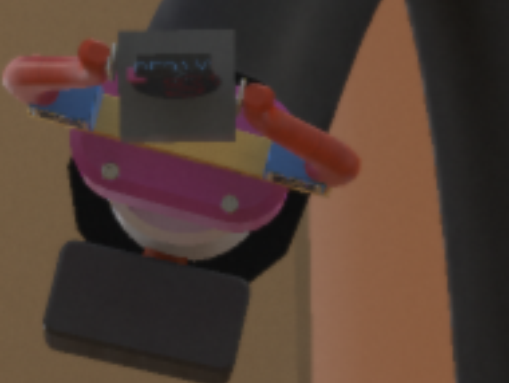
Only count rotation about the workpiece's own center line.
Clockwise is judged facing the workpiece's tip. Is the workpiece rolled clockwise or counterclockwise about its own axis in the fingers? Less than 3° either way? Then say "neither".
Counterclockwise
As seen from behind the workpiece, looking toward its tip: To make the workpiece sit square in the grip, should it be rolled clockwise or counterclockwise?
Counterclockwise
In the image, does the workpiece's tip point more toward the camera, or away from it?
Toward
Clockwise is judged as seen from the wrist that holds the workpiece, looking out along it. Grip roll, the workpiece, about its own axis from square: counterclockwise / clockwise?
Clockwise
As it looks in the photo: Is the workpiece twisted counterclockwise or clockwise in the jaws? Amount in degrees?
Counterclockwise, 16°
